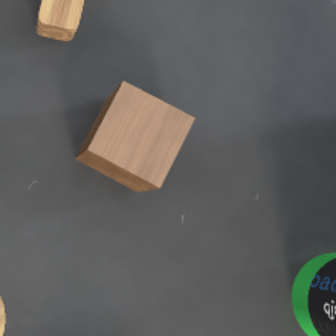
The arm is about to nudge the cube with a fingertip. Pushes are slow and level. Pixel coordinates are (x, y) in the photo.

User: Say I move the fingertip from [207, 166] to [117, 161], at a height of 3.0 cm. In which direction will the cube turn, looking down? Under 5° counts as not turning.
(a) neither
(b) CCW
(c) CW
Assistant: c
